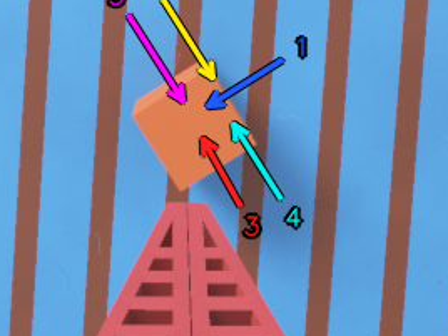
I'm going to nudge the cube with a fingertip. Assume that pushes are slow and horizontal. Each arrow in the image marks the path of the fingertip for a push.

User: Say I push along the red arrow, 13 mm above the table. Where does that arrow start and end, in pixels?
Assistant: From (240, 205) to (203, 139)

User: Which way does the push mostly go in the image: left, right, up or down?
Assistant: up

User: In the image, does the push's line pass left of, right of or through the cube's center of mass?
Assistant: Through it

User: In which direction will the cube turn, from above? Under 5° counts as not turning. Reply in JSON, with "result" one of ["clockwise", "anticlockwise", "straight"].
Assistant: {"result": "straight"}
